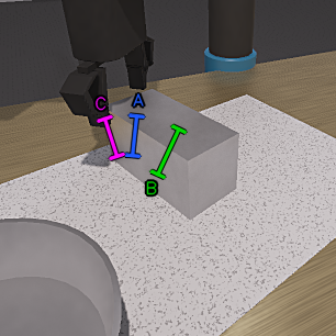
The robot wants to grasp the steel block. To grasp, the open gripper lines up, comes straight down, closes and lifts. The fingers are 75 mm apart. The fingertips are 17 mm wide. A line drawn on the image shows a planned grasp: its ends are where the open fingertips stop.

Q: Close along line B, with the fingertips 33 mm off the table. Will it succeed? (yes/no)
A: no
